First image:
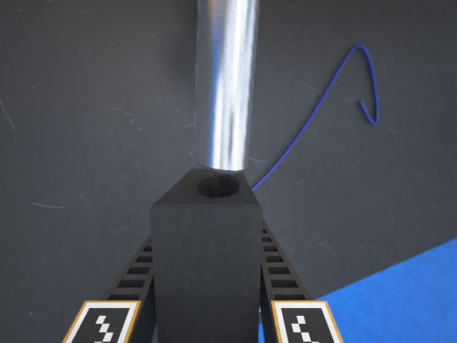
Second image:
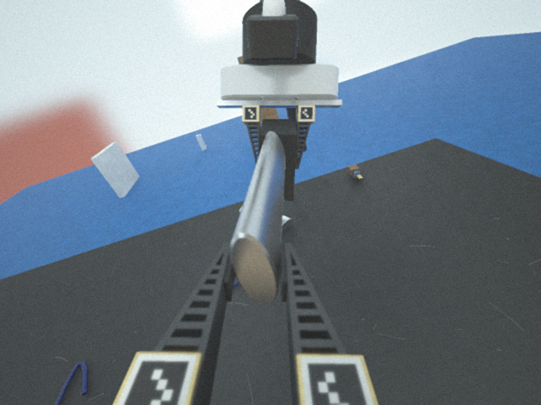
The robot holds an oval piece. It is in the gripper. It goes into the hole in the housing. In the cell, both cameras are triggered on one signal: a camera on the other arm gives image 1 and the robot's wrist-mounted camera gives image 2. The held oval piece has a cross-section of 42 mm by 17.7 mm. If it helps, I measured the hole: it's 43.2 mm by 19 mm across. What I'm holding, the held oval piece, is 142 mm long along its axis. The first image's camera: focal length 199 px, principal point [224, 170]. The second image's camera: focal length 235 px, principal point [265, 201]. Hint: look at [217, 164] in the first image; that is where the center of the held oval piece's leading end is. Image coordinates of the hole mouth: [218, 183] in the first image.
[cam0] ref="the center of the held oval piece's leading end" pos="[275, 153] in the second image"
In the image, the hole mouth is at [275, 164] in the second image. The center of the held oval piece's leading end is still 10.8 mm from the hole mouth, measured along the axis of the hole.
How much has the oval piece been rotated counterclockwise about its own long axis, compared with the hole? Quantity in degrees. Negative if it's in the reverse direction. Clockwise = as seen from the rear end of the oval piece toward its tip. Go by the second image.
13
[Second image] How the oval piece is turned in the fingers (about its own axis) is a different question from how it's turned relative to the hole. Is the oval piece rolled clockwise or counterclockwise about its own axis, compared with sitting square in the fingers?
Counterclockwise
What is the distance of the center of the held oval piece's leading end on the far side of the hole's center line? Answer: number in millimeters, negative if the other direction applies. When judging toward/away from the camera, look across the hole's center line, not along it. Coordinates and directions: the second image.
-15.5
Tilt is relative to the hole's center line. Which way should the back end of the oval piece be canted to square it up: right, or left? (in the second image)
It should be canted right.
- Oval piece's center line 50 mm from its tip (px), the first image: [225, 13]
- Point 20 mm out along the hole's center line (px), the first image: [217, 138]
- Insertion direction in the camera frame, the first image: [0.00, 0.99, 0.16]
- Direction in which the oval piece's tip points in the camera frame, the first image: [-0.06, 0.99, 0.16]
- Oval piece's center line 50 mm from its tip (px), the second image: [271, 176]
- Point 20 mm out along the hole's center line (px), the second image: [275, 172]
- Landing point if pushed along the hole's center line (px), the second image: [275, 149]
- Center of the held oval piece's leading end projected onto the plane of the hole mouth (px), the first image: [217, 192]
